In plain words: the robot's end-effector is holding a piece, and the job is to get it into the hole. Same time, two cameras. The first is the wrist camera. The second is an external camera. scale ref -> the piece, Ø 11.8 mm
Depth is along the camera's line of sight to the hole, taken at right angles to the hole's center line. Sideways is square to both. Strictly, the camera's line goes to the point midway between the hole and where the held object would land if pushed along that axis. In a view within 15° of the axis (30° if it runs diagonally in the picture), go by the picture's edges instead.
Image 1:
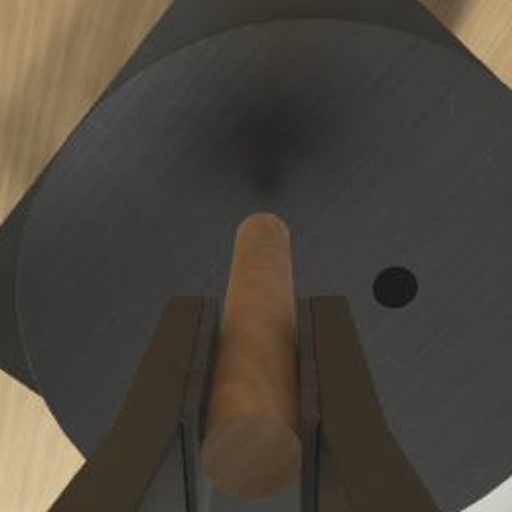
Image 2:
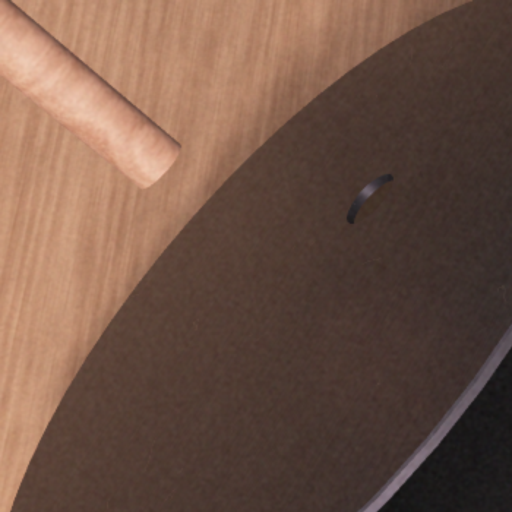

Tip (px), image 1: (263, 238)
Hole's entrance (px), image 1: (395, 287)
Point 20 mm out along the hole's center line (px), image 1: (408, 321)
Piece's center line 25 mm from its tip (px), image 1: (260, 283)
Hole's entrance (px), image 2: (369, 198)
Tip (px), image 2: (160, 166)
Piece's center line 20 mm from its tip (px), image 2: (76, 97)
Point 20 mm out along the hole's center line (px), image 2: (290, 127)
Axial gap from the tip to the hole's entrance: 23.8 mm
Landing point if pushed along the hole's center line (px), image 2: (251, 241)
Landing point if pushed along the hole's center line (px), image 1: (265, 207)
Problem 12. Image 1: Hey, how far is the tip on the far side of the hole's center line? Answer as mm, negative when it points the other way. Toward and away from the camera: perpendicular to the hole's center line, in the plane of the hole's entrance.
-29.0
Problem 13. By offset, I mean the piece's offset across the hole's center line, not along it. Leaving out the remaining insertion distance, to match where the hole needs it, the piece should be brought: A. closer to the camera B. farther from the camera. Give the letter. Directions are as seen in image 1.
B
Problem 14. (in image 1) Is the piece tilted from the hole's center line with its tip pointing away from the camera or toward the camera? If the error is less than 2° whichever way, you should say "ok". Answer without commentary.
ok
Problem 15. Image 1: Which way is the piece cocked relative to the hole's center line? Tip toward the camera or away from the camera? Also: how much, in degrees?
Toward, 1°
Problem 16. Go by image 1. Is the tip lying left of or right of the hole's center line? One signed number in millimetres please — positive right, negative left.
-28.5
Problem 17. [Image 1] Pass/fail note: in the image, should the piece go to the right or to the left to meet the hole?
To the right
